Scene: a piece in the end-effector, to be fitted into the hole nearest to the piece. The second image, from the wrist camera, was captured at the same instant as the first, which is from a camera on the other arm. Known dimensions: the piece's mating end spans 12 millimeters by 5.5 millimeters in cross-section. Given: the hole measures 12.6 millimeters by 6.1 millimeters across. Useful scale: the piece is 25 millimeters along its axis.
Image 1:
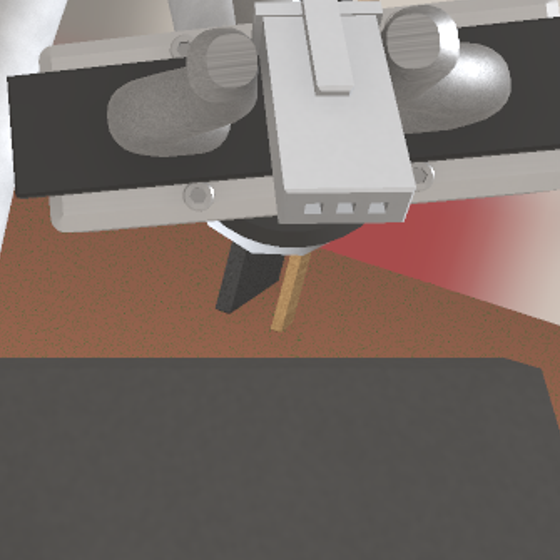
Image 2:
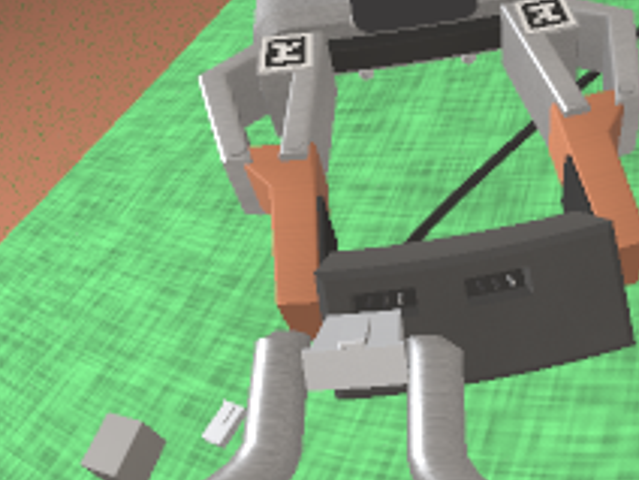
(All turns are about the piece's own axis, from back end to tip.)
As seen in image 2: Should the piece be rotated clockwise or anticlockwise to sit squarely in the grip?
clockwise

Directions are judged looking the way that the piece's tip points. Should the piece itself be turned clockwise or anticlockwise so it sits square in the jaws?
clockwise

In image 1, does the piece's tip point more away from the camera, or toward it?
toward

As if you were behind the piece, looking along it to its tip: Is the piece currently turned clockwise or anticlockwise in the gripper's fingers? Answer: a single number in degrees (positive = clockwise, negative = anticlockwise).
-7
